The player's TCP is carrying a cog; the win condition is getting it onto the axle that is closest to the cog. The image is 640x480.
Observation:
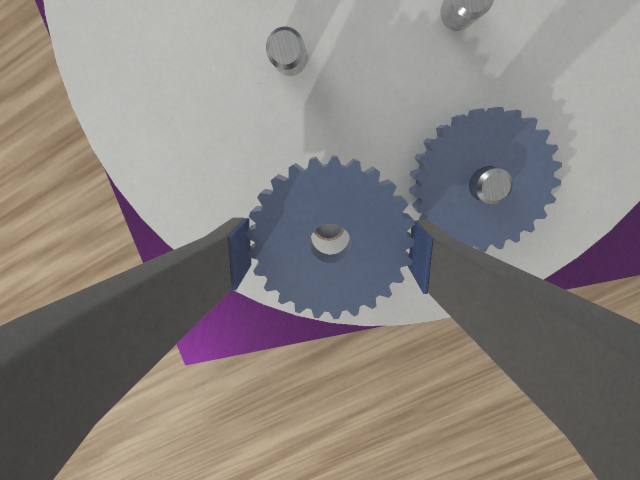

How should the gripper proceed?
Move the cog 1 mm to the left and 1 mm nearer to the camera. Then push it straight on.

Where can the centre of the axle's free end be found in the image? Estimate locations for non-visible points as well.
(328, 225)

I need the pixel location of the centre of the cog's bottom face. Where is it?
(330, 236)

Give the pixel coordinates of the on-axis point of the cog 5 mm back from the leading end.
(330, 240)

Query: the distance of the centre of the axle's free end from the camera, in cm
13.7 cm

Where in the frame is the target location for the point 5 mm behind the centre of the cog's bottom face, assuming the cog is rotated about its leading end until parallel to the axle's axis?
(330, 240)

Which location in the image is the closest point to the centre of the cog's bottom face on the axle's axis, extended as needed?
(328, 232)

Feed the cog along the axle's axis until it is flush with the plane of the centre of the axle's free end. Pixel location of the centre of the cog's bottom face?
(330, 228)
